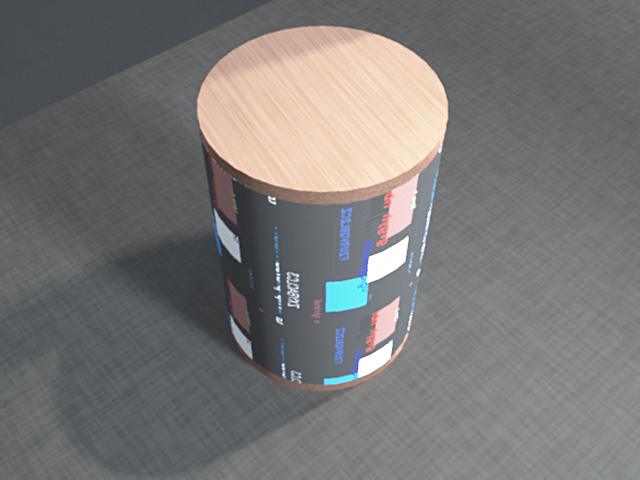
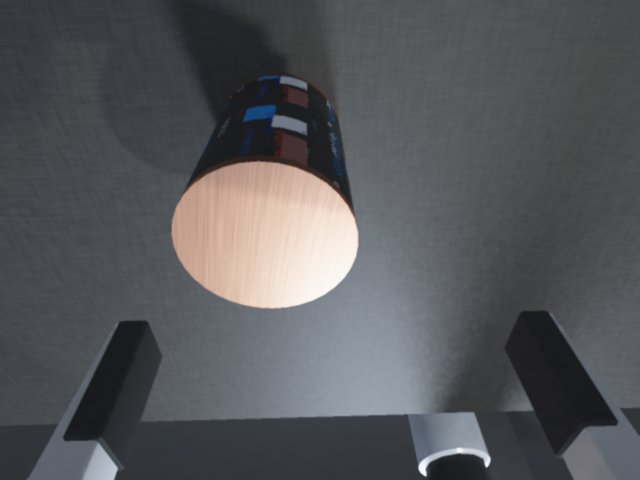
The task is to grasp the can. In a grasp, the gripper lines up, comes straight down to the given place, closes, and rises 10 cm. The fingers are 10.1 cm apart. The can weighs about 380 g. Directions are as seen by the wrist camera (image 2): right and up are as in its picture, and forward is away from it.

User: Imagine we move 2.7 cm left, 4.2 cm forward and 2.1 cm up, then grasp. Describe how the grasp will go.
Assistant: The fingers miss it, and close on air.

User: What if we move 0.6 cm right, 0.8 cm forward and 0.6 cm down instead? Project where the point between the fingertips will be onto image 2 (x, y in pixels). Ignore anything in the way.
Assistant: [354, 348]

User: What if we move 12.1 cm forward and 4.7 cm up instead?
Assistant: [327, 206]

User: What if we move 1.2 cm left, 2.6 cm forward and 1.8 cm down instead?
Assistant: [298, 366]

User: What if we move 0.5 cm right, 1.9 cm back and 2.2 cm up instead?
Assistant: [358, 260]
